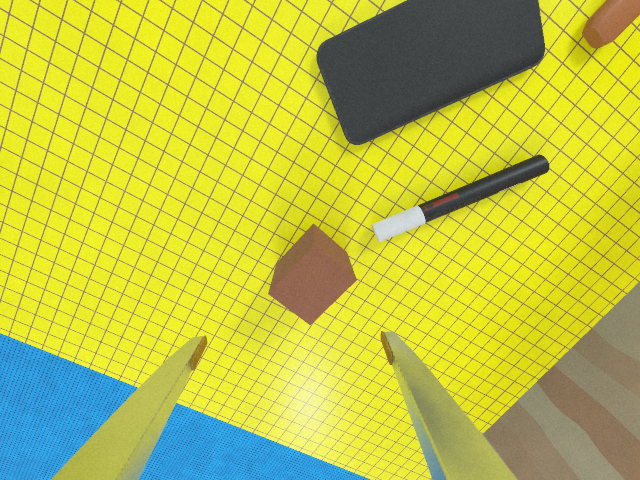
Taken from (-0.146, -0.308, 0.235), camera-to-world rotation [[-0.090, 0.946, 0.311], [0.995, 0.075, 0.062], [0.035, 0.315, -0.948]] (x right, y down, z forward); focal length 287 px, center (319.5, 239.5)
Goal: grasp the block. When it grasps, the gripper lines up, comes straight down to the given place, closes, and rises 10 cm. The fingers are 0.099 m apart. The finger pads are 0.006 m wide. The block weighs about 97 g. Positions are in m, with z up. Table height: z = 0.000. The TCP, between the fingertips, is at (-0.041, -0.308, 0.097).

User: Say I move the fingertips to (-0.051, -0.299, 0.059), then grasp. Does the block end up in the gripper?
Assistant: No.

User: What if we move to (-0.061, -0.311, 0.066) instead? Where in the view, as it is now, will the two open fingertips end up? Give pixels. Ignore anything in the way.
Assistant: (218, 283) and (370, 280)

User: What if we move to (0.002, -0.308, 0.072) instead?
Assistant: (221, 367) and (362, 363)

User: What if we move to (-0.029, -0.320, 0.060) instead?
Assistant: (208, 319) and (348, 315)

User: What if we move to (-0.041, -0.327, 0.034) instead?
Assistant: (209, 285) and (338, 283)

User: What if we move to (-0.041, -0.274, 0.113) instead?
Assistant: (263, 363) and (451, 358)

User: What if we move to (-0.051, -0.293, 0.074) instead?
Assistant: (243, 304) and (397, 301)

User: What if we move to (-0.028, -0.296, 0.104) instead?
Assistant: (226, 369) and (401, 364)
